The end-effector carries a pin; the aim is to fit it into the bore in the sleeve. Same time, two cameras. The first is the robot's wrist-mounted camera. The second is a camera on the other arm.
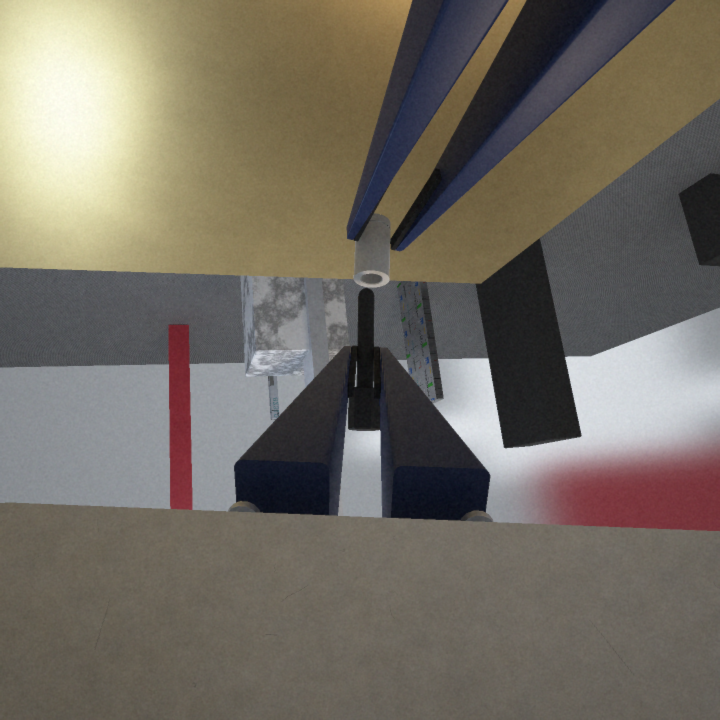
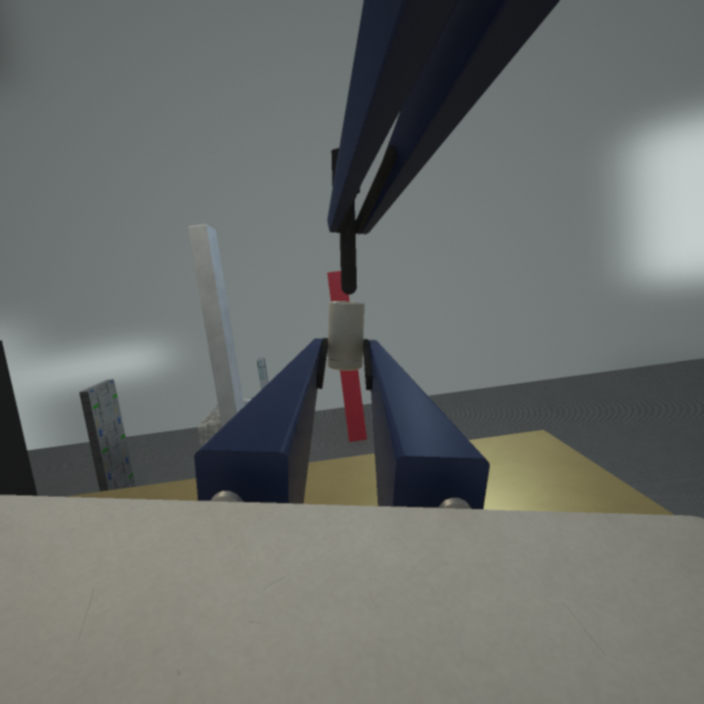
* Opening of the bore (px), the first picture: (371, 279)
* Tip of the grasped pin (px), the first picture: (366, 288)
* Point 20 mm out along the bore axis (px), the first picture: (370, 330)
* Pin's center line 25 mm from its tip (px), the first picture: (365, 355)
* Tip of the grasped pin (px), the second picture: (349, 294)
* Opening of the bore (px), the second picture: (346, 302)
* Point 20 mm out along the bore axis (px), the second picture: (348, 246)
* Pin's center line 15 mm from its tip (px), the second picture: (348, 253)
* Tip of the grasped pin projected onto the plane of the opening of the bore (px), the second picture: (349, 302)
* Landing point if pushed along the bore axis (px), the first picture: (366, 282)

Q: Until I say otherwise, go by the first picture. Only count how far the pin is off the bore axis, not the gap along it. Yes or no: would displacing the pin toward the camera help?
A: Yes

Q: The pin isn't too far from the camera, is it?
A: Yes, it is.

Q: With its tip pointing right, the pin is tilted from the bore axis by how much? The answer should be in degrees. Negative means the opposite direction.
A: -1

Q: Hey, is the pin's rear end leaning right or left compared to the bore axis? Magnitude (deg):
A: 1° right

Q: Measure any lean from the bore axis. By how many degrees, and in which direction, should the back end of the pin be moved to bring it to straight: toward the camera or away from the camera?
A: 7°, toward the camera

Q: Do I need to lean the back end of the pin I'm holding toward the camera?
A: Yes.

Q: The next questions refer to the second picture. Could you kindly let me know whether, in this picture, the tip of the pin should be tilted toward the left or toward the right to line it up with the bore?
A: The tip should be tilted toward the left.

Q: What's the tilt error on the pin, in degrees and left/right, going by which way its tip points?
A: 3° right

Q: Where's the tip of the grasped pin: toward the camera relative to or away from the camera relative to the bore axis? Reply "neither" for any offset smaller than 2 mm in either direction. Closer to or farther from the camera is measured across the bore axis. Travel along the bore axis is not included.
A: Away

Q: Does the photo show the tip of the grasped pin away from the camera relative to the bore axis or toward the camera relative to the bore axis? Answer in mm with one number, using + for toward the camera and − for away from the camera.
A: -3

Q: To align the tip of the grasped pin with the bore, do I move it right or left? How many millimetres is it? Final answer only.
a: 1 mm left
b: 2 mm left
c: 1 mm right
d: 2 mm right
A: a
